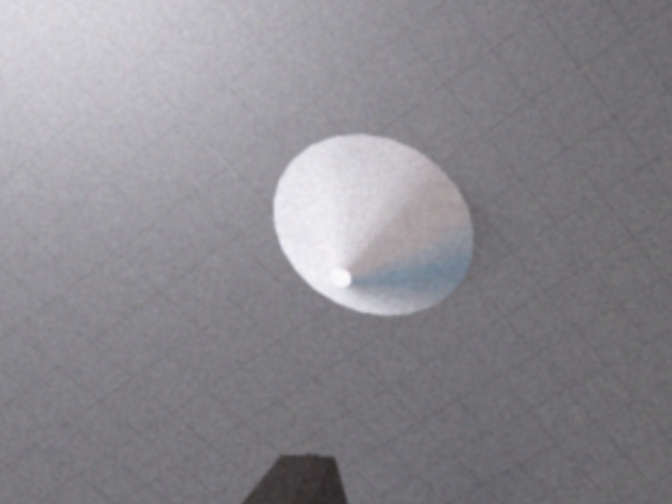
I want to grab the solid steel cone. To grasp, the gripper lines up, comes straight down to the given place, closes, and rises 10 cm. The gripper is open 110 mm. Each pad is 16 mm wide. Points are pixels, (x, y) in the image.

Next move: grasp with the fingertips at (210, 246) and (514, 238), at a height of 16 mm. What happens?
It slips out of the fingers as they lift.
